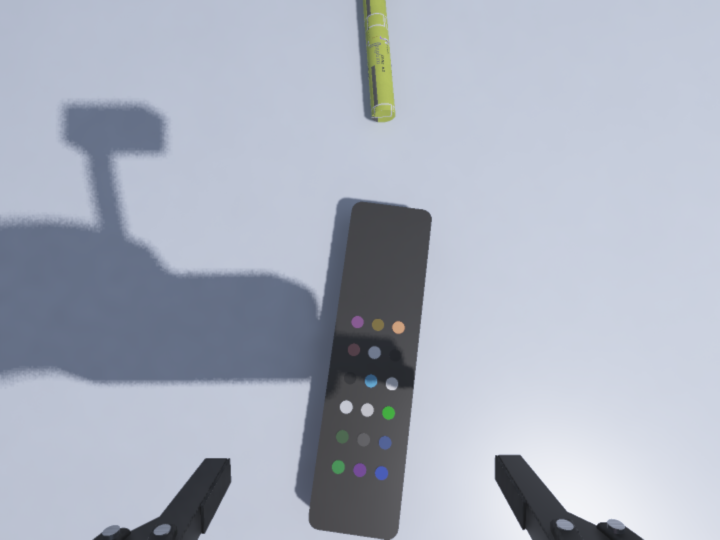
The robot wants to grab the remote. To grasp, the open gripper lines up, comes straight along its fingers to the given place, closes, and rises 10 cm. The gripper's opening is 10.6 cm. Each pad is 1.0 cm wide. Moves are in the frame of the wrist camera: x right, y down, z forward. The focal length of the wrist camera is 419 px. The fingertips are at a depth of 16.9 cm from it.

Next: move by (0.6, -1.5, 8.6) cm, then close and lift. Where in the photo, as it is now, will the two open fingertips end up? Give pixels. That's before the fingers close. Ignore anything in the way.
(283, 377) and (457, 374)

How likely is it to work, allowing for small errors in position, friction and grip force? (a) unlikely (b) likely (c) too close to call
b
